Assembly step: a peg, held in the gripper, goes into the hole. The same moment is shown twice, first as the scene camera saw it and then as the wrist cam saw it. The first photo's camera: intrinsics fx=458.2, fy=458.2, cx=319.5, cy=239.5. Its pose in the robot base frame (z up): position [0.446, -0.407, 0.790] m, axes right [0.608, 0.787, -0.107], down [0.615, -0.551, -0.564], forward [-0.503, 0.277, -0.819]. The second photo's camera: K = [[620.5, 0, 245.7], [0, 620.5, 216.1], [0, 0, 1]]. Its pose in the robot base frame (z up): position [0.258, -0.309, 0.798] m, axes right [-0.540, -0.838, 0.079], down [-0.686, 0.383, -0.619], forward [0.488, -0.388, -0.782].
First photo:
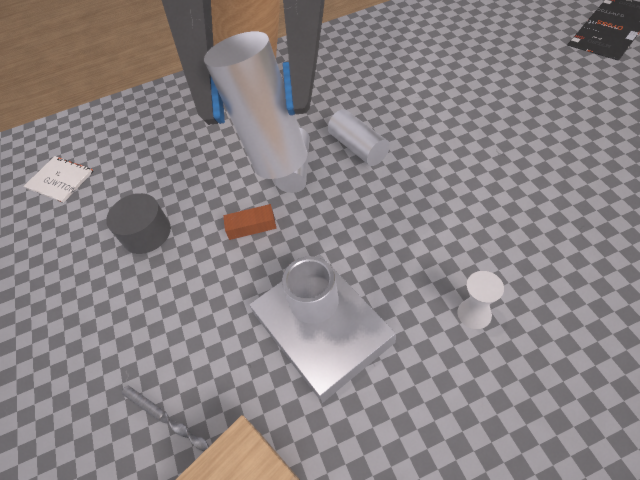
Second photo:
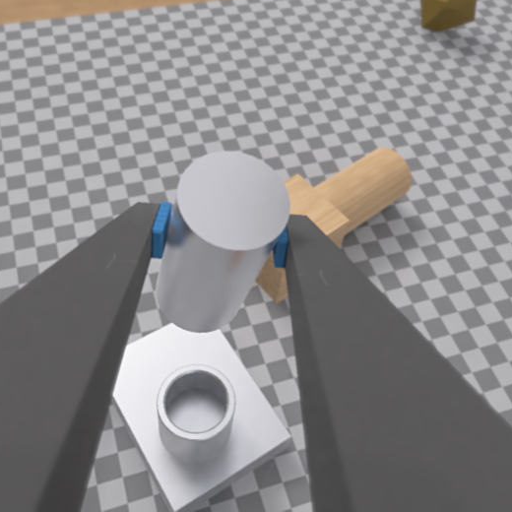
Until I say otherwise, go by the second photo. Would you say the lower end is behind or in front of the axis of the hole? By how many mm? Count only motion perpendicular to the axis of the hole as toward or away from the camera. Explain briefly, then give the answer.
The second photo: lower end at (199, 291), hole at (196, 400)
The first photo: lower end at (280, 160), hole at (308, 278)
Let g be the gap along the axis, d the offset away from the second photo's camera, and s the offset to the right in the second photo
s ≈ -0.4 mm
In the second photo it looks 26.3 mm out along the axis: 0.37 g + 0.93 d = 26.3
In the first photo it looks 47.3 mm out along the axis: 0.51 g - 0.85 d + 0.12 s = 47.3
Solving: g = 84.2 mm, d = -5.2 mm
So: in front, 5.2 mm
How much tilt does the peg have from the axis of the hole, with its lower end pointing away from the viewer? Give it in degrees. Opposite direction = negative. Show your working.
Lower end at (199, 291)
30 mm back along its center line: (220, 236)
If it were straight, that would be at (202, 217)
The difference has a component of 16.4 px toward the viewer
At about 3.75 px/mm, that's 16.4 / 3.75 = 4.4 mm
Its upper end leans asin(4.4 / 30) = 8° that way, so its lower end points away from the viewer
So: 8
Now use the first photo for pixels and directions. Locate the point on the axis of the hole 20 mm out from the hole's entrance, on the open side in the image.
(303, 258)
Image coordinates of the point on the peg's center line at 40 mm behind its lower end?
(242, 64)
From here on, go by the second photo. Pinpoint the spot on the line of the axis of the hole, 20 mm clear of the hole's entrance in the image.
(197, 377)
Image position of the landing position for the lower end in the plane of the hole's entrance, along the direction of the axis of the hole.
(194, 414)
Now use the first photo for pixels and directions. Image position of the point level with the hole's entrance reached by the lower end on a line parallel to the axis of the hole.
(308, 270)
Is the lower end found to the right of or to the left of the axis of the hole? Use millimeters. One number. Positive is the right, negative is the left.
1.1
